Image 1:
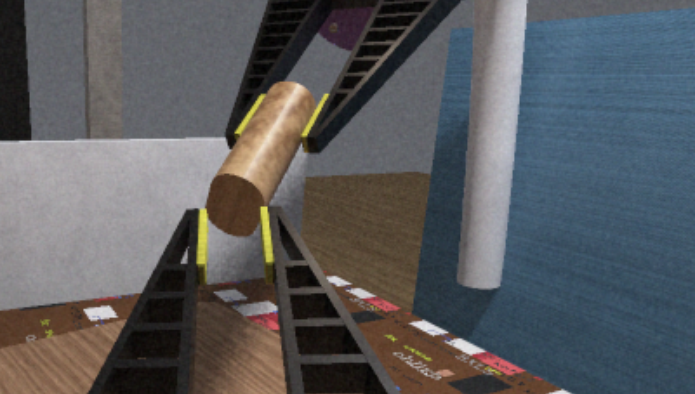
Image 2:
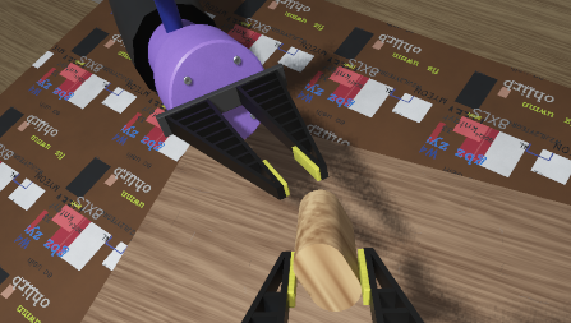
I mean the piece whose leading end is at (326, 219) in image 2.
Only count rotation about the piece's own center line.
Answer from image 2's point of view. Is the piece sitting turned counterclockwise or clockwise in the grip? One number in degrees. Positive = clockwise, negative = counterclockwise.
-28
